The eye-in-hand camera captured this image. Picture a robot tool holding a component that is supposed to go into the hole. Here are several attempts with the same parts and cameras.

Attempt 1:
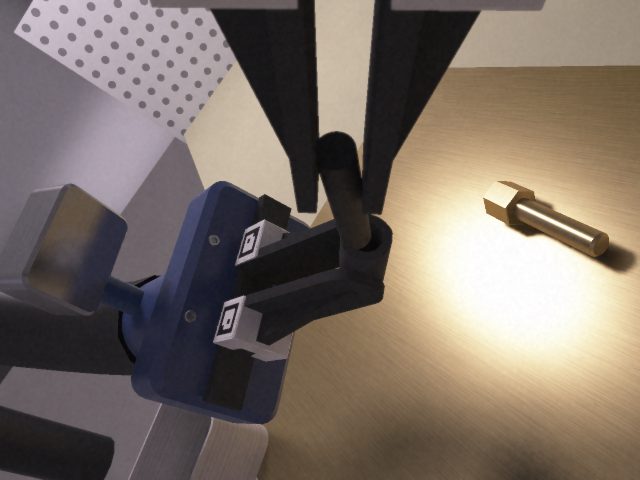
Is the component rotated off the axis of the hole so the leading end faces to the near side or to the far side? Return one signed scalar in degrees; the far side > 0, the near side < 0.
+7.6
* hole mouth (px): (366, 237)

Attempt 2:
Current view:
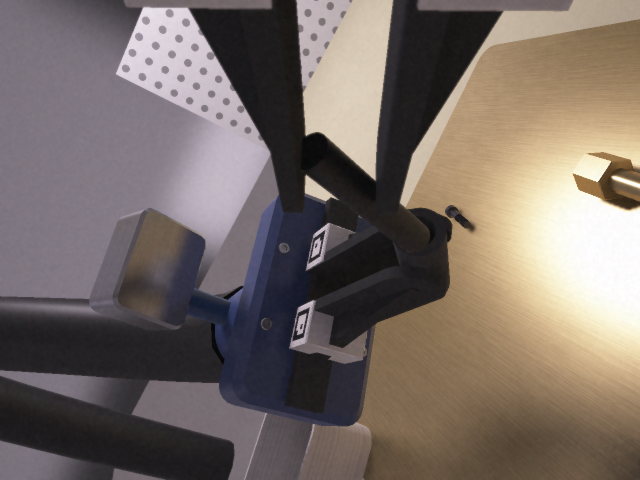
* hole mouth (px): (418, 231)

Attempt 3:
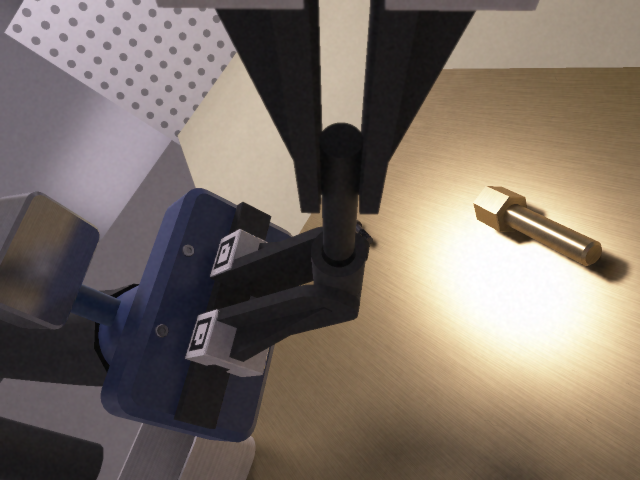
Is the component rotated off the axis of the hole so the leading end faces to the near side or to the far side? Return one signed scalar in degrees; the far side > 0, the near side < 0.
0.0
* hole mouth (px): (338, 251)

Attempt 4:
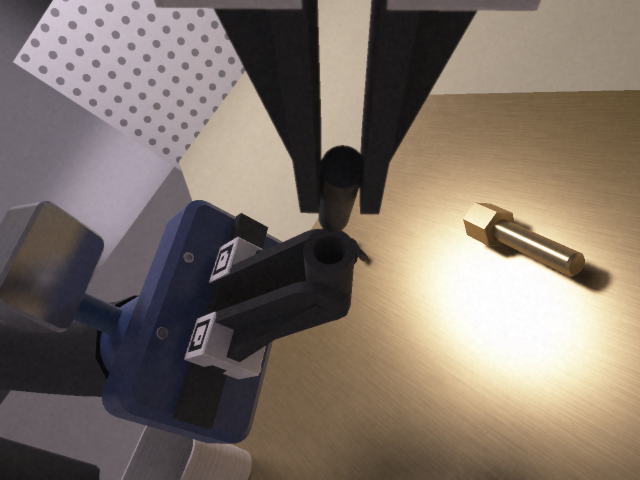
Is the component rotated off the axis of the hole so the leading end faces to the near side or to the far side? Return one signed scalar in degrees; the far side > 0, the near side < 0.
+20.1
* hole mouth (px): (329, 249)

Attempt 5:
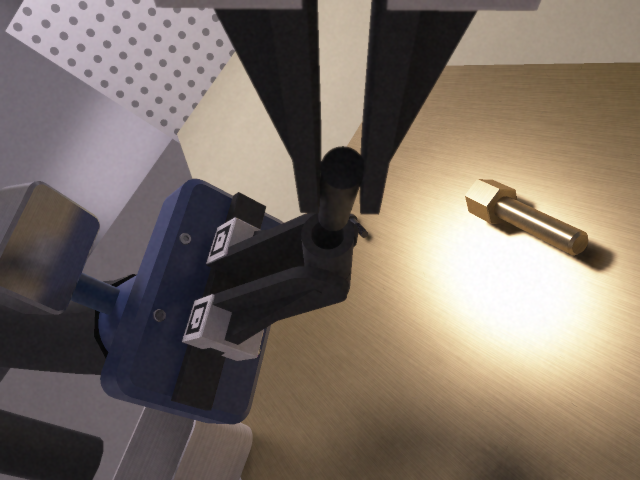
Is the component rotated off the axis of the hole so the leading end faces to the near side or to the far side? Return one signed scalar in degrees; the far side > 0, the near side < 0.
+17.7
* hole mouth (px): (327, 234)

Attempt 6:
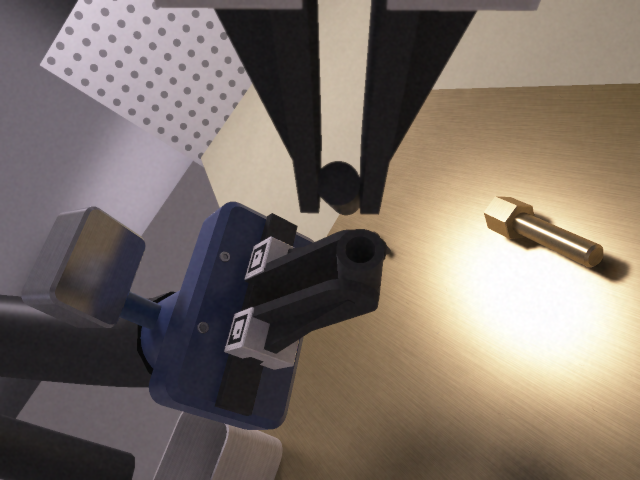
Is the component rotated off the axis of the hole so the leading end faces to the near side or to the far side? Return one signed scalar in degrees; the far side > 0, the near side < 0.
+28.8
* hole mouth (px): (360, 249)

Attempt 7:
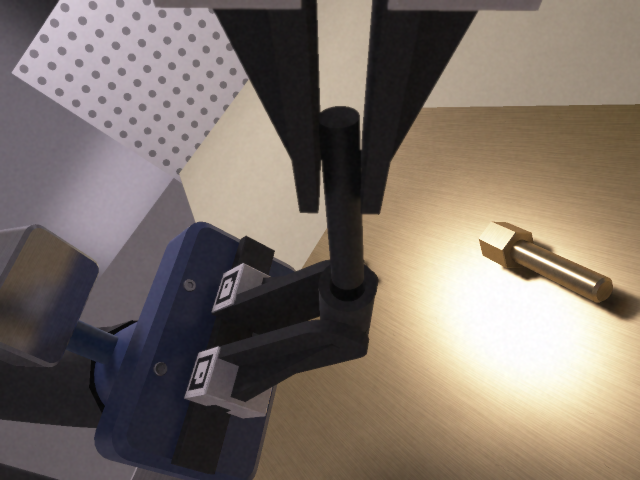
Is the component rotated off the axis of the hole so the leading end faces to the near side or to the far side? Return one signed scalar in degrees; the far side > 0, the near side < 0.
-15.8
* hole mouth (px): (347, 284)
